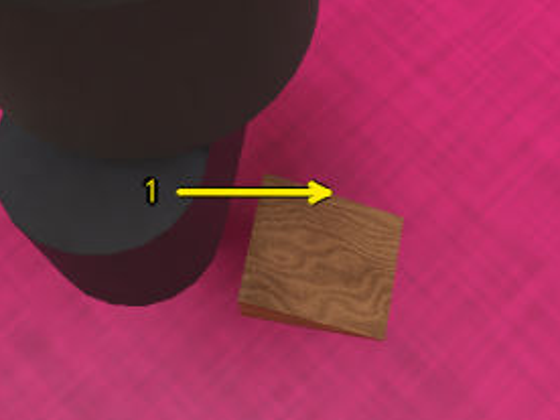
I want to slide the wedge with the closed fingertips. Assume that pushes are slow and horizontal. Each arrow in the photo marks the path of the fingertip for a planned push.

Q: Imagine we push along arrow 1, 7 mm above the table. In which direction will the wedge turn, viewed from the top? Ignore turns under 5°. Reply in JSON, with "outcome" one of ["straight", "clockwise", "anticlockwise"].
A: {"outcome": "clockwise"}
